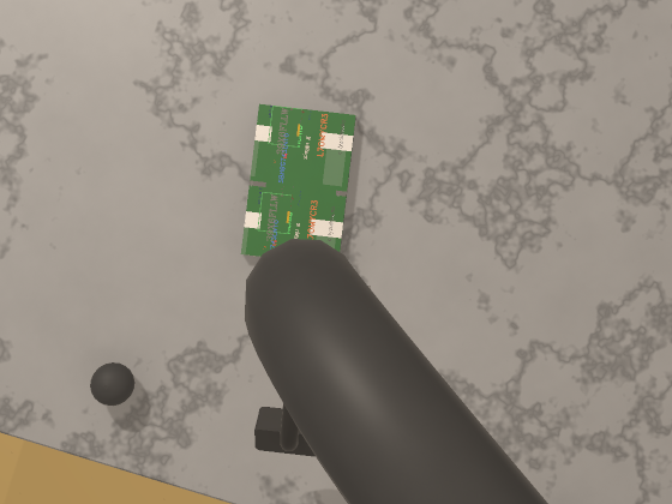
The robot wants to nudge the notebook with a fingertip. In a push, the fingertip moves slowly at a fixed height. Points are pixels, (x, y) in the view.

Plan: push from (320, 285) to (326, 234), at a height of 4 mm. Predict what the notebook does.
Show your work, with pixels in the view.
In the view, it goes mostly up.
The center of mass is at (299, 184).
The push's line passes right of the center of mass.
Pushing up, right of the center of mass, turns it counterclockwise.
Answer: It slides, and turns counterclockwise by about 5° (seen from above).
